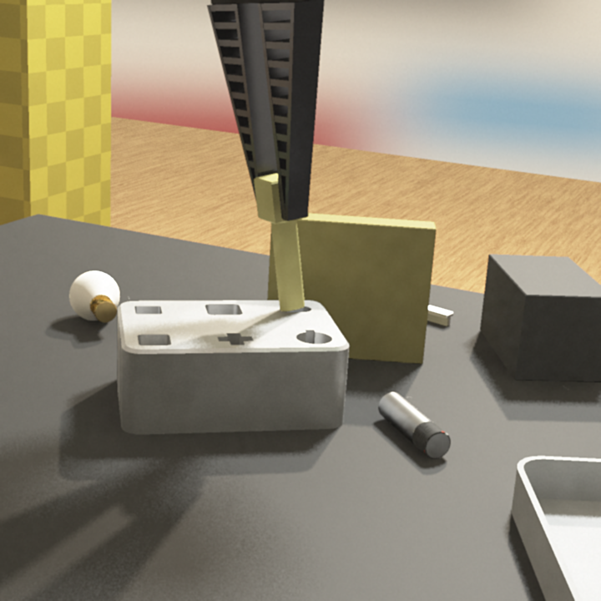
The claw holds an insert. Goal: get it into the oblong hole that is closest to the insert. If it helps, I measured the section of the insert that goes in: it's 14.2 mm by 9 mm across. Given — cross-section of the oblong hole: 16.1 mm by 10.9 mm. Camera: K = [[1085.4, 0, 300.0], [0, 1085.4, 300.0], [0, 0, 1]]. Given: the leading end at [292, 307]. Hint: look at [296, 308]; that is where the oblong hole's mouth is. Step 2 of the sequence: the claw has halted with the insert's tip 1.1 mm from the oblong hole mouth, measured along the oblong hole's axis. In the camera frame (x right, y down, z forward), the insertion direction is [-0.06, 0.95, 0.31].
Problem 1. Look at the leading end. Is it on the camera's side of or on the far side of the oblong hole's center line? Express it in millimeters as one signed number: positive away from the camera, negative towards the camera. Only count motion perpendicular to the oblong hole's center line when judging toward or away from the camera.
-2

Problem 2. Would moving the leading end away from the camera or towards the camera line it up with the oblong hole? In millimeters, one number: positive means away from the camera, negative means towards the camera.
2

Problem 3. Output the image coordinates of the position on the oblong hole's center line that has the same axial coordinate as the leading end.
[297, 307]

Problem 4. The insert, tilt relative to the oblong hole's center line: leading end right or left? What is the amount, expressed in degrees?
Right, 9°

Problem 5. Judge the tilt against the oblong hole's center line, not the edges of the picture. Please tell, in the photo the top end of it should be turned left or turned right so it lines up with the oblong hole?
right

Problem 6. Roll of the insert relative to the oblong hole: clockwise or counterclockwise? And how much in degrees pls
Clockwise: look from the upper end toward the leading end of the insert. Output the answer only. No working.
Counterclockwise, 18°

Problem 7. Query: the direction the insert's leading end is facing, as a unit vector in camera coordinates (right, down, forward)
[0.09, 0.95, 0.30]

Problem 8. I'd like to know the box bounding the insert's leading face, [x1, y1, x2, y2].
[279, 304, 304, 311]

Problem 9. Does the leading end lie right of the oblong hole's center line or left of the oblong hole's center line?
Left

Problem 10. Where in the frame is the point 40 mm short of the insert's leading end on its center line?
[285, 235]

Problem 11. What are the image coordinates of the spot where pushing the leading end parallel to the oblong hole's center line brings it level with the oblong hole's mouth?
[292, 309]
